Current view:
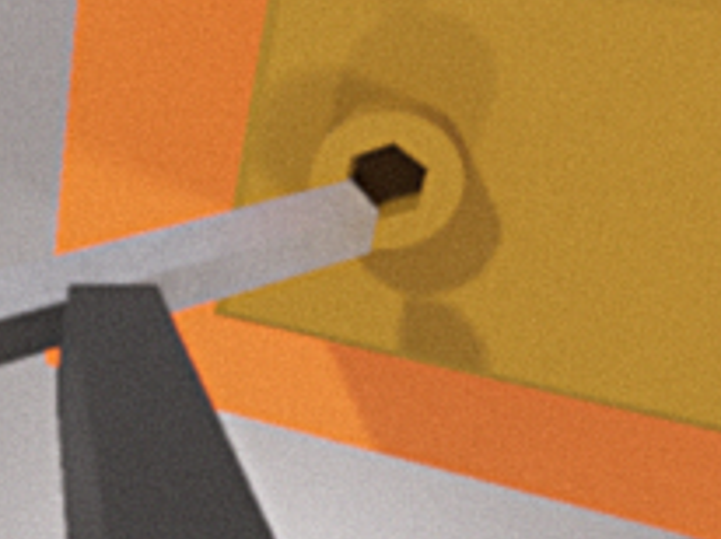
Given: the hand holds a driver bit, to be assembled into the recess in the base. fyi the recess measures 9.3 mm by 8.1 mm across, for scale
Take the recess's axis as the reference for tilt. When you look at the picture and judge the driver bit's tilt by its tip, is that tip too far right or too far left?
The tip is too far right.
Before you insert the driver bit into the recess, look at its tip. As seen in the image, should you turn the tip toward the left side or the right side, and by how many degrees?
The left side, 30 degrees
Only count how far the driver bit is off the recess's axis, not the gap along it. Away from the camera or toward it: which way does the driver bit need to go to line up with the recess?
toward
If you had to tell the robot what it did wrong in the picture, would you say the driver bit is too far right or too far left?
I'd say it's too far left.
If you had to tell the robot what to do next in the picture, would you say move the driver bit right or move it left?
I'd say move it right.
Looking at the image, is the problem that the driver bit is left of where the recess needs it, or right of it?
It's left of it.
